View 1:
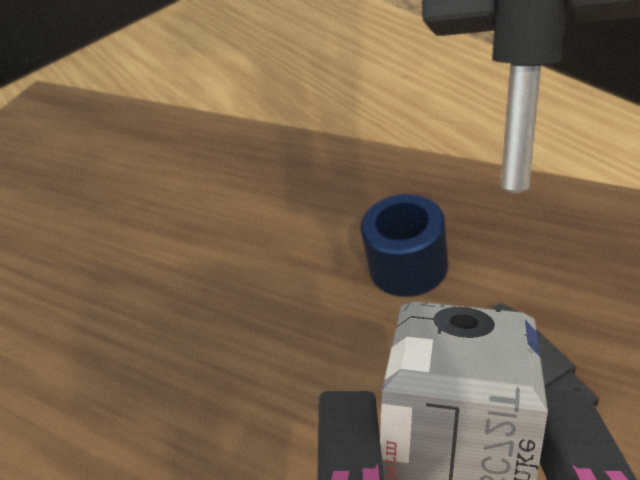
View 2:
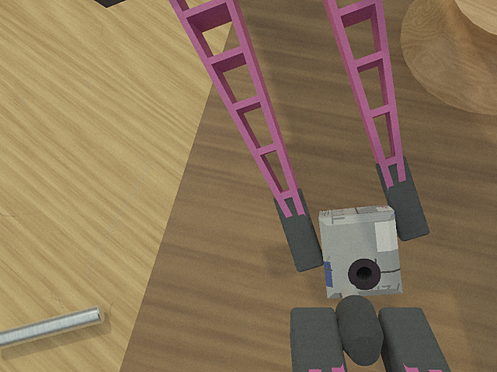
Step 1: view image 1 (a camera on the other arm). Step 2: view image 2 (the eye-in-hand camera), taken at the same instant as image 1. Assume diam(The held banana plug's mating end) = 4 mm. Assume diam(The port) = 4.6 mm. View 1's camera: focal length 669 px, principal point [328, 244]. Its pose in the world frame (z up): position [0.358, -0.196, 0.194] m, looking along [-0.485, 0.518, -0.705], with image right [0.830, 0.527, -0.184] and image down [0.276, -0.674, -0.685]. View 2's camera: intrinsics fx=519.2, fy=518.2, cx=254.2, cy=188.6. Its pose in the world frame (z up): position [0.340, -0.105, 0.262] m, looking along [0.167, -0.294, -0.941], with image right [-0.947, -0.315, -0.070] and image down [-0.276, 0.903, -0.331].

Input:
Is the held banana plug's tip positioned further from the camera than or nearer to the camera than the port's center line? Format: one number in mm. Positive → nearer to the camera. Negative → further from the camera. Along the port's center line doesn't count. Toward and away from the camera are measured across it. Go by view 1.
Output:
1.7

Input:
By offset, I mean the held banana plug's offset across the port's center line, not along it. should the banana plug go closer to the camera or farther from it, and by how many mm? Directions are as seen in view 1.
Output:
farther from the camera, 1.7 mm

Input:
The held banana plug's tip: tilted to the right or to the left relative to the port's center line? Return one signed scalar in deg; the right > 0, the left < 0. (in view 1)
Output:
2

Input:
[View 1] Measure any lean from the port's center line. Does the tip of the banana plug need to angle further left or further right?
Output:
Further left
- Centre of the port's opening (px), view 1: [463, 321]
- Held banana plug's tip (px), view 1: [514, 190]
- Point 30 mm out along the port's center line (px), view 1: [481, 138]
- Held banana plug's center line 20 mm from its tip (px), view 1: [527, 44]
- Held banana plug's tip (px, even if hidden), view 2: [349, 290]
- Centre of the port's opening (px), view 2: [364, 274]
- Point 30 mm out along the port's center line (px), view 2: [373, 304]
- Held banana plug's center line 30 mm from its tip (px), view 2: [360, 334]
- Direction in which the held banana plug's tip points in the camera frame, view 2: [0.11, -0.09, 0.99]
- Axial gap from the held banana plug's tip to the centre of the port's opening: 23.4 mm
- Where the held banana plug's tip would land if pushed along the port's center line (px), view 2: [346, 269]
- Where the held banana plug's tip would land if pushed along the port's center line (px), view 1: [497, 331]

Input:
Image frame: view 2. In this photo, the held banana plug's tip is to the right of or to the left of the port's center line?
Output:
Left

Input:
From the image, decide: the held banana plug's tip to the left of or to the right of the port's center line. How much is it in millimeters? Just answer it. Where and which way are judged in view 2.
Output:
Left, 5.4 mm
